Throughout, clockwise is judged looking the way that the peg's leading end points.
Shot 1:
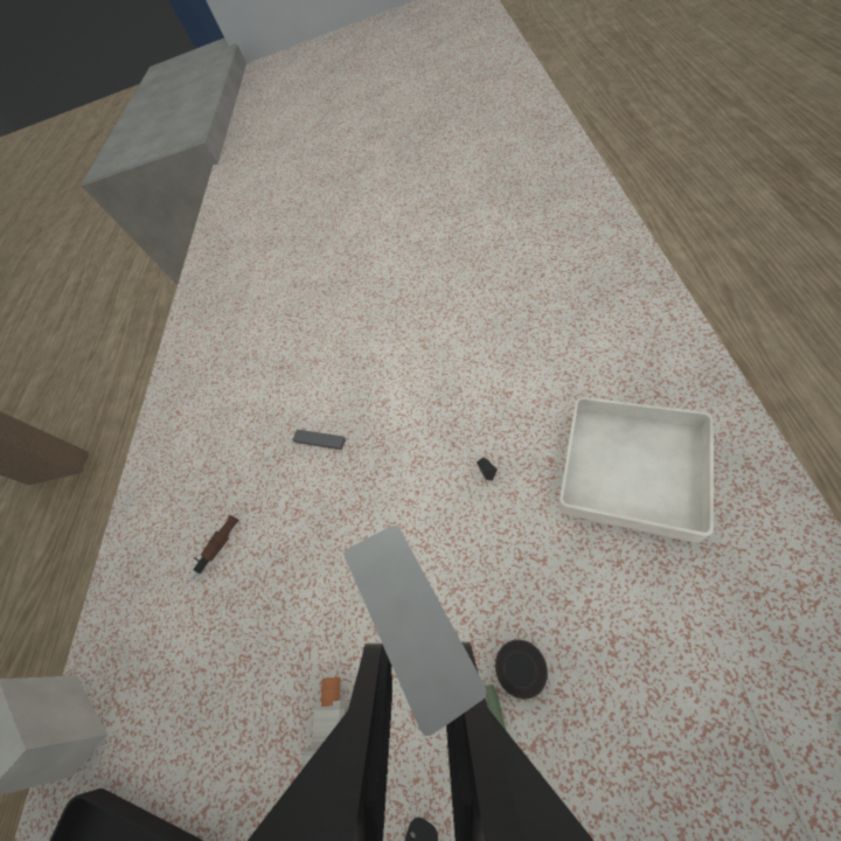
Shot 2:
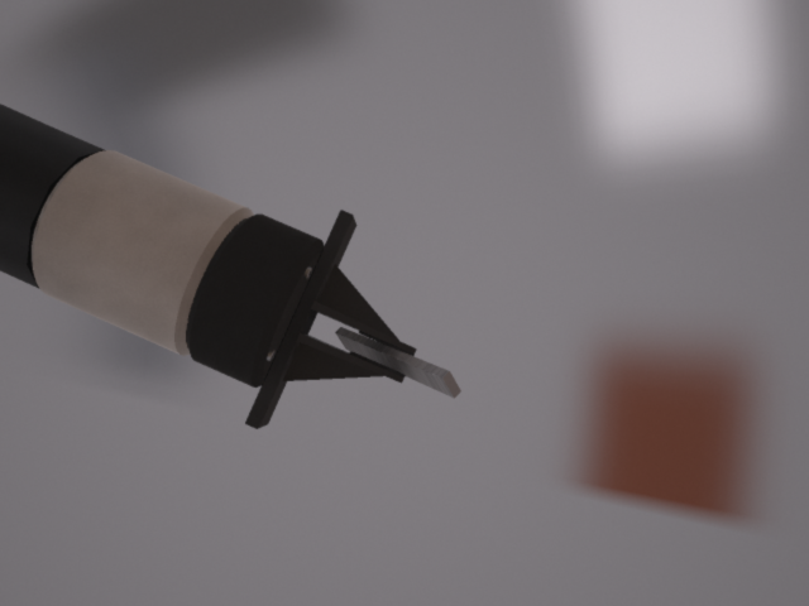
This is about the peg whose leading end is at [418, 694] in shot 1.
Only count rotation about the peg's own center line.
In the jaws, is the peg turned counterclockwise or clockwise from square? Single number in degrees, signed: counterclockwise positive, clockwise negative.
28

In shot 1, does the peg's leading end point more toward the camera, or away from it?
Away

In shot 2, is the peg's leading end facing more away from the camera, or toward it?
Toward

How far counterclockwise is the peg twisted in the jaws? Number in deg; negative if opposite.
28
